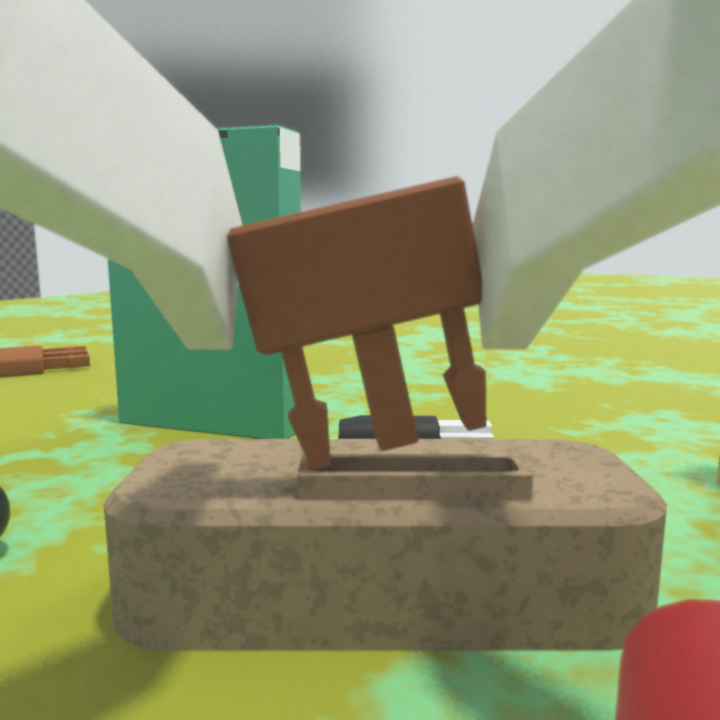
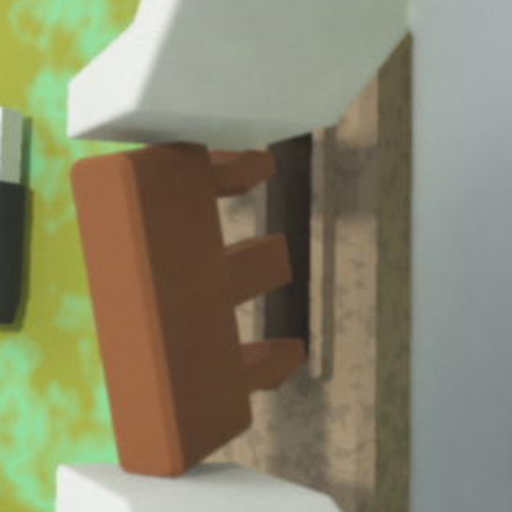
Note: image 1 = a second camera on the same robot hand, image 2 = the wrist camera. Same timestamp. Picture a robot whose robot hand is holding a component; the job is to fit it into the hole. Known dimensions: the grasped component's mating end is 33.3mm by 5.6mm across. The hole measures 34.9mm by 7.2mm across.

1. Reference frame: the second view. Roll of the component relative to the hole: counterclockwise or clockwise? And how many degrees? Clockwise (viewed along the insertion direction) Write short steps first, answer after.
Across its leading end, its midline runs from (254, 153) to (288, 361)
Matched to the hole, that would run from (262, 152) to (280, 361)
So it's rolled about 5° counterclockwise
So: Counterclockwise, 5 degrees

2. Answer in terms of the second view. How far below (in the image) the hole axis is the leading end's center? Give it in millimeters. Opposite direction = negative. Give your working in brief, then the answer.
Leading end at (271, 258), hole at (287, 241)
Gap along the axis ≈ 3.5 mm
Pushed straight in, it lands at (282, 259)
Its miss has a component of 18.6 px down in the image
Scale that way ≈ 6.95 px/mm
Offset = 18.6 / 6.95 = 2.7 mm
So: +2.7

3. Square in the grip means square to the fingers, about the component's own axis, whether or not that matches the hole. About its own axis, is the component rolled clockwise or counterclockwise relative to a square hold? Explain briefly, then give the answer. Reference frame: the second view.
Across its leading end, its midline runs from (254, 153) to (288, 361)
Square in the fingers, that would run from (263, 152) to (279, 361)
So it's rolled about 5° counterclockwise
So: Counterclockwise

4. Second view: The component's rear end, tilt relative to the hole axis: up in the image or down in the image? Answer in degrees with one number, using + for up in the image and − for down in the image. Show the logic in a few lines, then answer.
Leading end at (271, 258)
30 mm back along its center line: (167, 301)
If it were straight, that would be at (156, 246)
The difference has a component of 53.7 px down in the image
At about 8.35 px/mm, that's 53.7 / 8.35 = 6.4 mm
Its rear end leans asin(6.4 / 30) = 12° that way, so its leading end points up in the image
So: -12

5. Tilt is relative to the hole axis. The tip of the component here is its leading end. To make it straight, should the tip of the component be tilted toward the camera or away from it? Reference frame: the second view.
The tip should be tilted 4° toward the camera.

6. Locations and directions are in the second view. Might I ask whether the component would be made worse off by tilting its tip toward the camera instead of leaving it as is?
No

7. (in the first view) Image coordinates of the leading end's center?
(397, 442)

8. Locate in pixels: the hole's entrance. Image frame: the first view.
(413, 464)

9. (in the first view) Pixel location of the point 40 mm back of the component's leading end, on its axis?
(344, 205)

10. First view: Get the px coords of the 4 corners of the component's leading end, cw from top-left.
(310, 458), (478, 416), (487, 426), (311, 470)

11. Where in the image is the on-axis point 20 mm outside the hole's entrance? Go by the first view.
(415, 347)

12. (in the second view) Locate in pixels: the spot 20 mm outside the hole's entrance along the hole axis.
(218, 231)

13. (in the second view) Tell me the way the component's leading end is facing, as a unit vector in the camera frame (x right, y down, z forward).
[0.59, -0.14, 0.79]

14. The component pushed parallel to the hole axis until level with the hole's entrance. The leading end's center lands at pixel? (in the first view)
(397, 462)
